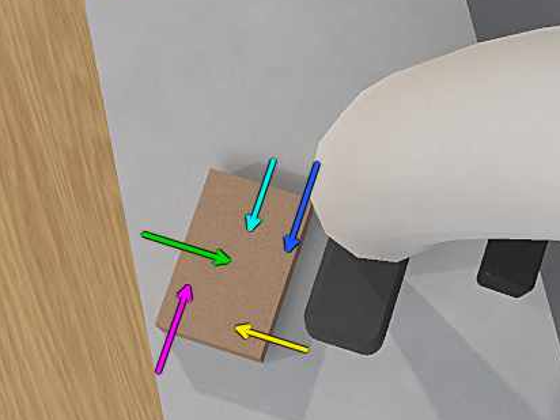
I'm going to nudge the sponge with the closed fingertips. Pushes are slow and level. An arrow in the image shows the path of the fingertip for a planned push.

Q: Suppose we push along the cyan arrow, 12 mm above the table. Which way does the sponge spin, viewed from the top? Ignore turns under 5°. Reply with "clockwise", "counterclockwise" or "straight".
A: straight
